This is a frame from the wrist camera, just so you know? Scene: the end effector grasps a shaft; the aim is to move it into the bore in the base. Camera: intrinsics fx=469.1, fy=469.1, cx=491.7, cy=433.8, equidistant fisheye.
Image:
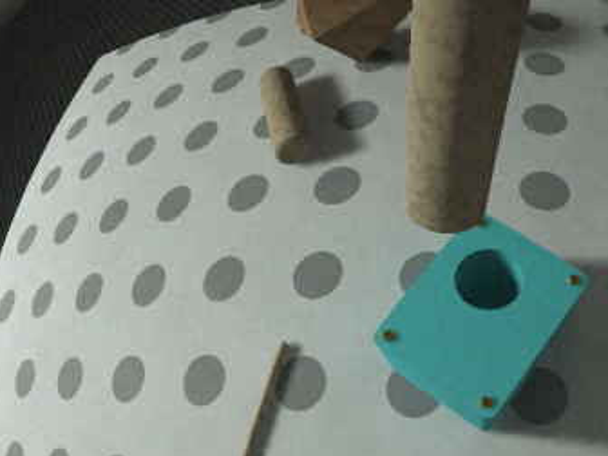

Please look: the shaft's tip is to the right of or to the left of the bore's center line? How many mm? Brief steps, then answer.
Leading end at [446, 209], bore at [488, 278]
Gap along the axis ≈ 52.2 mm
Pushed straight in, it lands at [453, 280]
Its miss has a component of 35.5 px left
Scale that way ≈ 2.46 px/mm
Offset = 35.5 / 2.46 = 14.4 mm
=> 14.4 mm left
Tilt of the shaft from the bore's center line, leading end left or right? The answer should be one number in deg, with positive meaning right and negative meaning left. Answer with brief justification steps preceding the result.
Leading end at [446, 209]
50 mm back along its center line: [461, 68]
If it were straight, that would be at [434, 90]
The difference has a component of 26.3 px right
At about 4.5 px/mm, that's 26.3 / 4.5 = 5.8 mm
Its upper end leans asin(5.8 / 50) = 7° that way, so its leading end points left
=> -7
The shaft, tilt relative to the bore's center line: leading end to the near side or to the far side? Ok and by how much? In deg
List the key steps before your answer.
Leading end at [446, 209]
50 mm back along its center line: [461, 68]
If it were straight, that would be at [434, 90]
The difference has a component of 24.7 px to the far side
At about 2.64 px/mm, that's 24.7 / 2.64 = 9.4 mm
Its upper end leans asin(9.4 / 50) = 11° that way, so its leading end points to the near side
=> 11° to the near side
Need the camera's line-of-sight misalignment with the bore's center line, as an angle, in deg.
26
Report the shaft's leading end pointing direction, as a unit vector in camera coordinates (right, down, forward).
[-0.14, 0.30, 0.94]
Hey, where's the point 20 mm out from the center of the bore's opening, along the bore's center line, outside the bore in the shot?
[490, 255]
